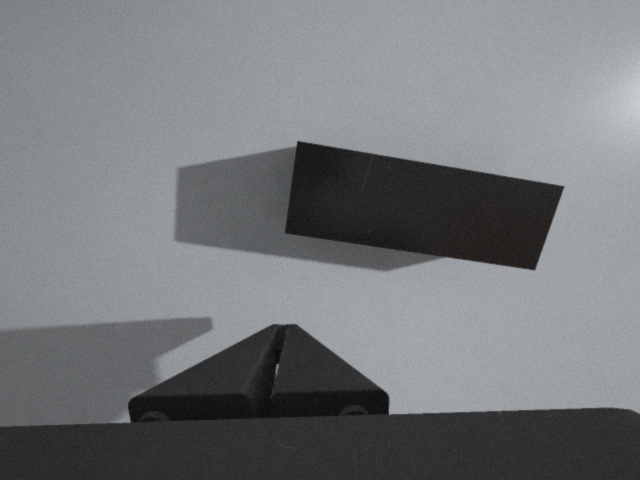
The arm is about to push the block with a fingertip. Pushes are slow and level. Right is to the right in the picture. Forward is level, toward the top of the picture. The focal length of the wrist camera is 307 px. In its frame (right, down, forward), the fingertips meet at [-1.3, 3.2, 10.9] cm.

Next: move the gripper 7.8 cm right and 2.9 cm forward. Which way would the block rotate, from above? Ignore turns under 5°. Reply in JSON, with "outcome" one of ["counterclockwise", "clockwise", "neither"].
{"outcome": "counterclockwise"}

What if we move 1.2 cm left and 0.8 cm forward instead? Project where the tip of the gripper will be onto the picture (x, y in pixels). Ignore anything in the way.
[250, 311]

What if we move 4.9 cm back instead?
[288, 440]

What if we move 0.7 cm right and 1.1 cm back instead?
[304, 357]
